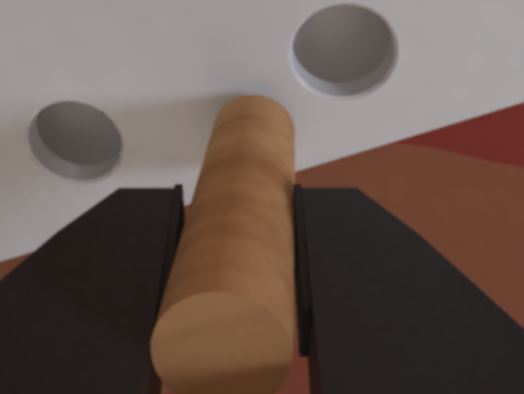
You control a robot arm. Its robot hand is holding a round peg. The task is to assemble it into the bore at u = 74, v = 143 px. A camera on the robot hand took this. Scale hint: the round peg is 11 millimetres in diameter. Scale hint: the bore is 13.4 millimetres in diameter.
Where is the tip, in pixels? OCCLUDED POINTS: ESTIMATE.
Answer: [254, 133]
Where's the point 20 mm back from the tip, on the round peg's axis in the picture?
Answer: [243, 206]
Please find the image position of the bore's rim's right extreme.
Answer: [120, 156]
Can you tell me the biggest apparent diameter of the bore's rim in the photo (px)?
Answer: 96
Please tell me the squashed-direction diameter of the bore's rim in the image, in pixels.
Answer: 76
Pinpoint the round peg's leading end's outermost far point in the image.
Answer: [242, 168]
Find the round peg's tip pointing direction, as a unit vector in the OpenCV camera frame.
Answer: [0.06, -0.29, 0.95]
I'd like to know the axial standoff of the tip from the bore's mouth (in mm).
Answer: 2.3
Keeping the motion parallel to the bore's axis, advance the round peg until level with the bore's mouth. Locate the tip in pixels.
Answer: [254, 124]
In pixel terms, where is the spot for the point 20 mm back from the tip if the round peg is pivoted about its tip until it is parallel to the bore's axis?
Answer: [246, 232]
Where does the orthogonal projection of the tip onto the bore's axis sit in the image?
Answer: [69, 152]
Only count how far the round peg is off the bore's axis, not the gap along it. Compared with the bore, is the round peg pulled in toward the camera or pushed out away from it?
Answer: Pulled in
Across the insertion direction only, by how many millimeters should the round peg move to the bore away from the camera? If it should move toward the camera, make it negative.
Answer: +11.0 mm
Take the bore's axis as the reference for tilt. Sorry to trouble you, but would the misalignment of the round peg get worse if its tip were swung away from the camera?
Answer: Yes
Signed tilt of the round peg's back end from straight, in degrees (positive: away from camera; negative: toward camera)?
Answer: -9°
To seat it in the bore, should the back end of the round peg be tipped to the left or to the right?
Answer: right
